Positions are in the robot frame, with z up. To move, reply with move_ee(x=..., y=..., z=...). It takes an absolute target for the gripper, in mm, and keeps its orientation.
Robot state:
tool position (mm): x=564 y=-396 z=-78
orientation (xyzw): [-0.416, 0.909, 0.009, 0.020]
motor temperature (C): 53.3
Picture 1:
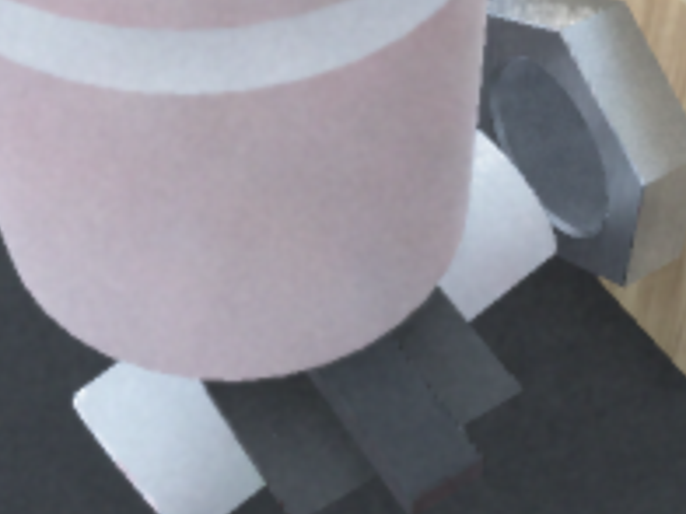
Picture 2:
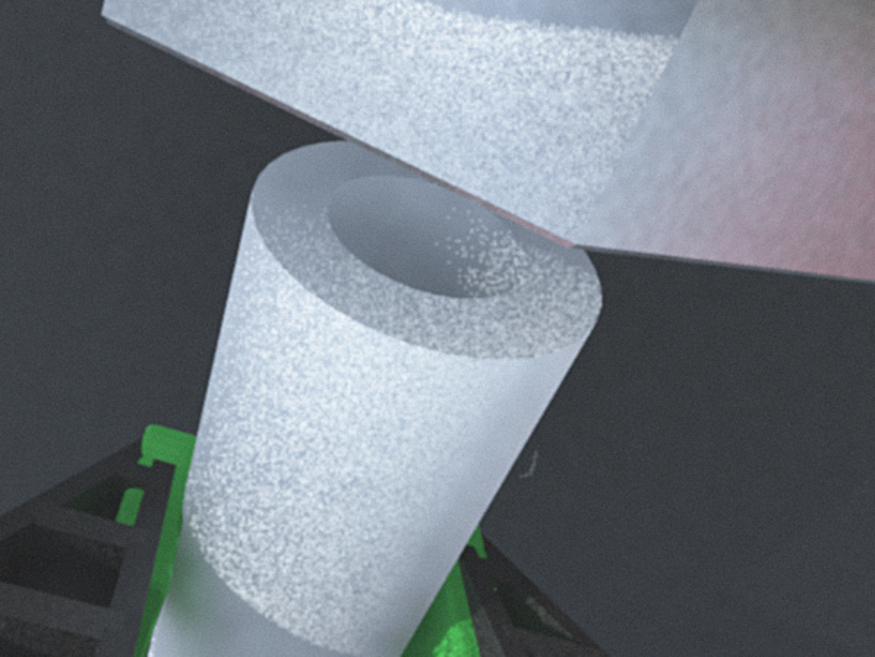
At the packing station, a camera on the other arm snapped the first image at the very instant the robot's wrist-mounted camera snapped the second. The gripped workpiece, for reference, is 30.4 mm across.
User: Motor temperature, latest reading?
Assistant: 53.3 C
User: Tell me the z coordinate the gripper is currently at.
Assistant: -78 mm
